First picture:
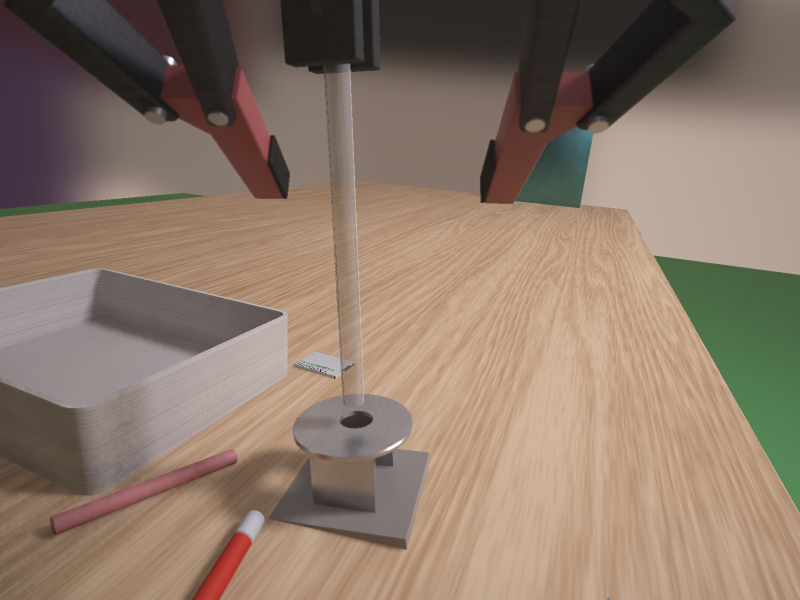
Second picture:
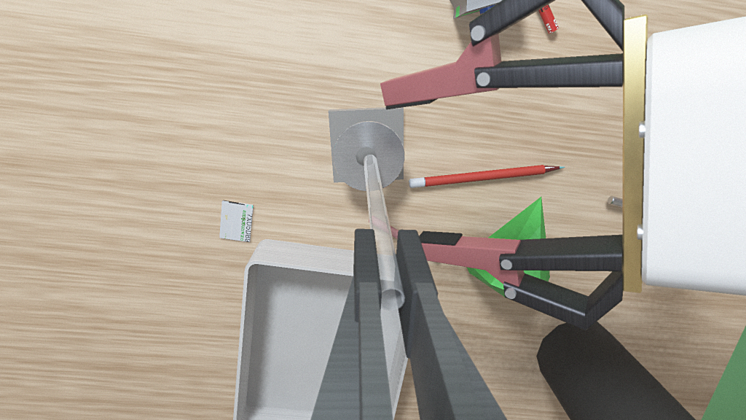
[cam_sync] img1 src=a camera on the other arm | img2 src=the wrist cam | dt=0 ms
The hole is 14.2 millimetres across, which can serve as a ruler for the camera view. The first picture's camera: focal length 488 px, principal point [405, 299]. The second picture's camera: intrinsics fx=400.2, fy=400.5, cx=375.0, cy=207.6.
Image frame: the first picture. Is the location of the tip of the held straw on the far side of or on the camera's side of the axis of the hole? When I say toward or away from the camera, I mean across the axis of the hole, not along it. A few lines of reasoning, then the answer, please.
The first picture: tip at [353, 402], hole at [356, 419]
The second picture: tip at [370, 160], hole at [366, 157]
Let g be the gap along the axis, d the offset away from the first picture's camera, and s the offset to the right in the first picture
s ≈ -0.9 mm
In the first picture it looks 7.0 mm out along the axis: 0.86 g + 0.51 d = 7.0
In the second picture it looks 2.3 mm across the axis (right is positive): -0.97 d - 0.25 s = 2.3
Solving: g = 9.4 mm, d = -2.1 mm
Answer: camera's side

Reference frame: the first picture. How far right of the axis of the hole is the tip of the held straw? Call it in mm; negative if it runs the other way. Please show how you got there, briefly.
Tip at [353, 402], hole at [356, 419]
Gap along the axis ≈ 9.4 mm
Pushed straight in, it lands at [354, 422]
Its miss has a component of 2.1 px left
Scale that way ≈ 2.39 px/mm
Offset = 2.1 / 2.39 = 0.9 mm
Answer: -0.9
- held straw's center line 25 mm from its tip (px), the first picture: [350, 346]
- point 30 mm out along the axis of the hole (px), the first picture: [353, 353]
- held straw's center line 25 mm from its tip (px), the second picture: [371, 172]
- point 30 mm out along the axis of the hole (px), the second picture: [367, 170]
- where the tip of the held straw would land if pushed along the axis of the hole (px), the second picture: [369, 157]
